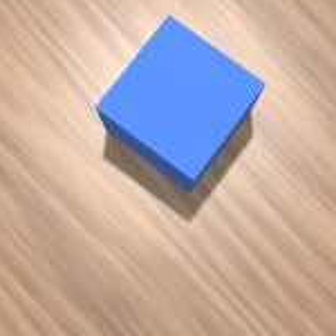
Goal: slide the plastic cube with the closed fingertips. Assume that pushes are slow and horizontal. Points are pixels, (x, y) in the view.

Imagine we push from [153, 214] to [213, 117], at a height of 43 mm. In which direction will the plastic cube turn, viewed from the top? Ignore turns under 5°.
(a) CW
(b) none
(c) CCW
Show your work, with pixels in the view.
In the view, it goes mostly up.
The center of mass is at [179, 109]. Projected to the push's height, it's at [180, 101].
The push's line passes right of the center of mass.
Pushing up, right of the center of mass, turns it counterclockwise.
Answer: c
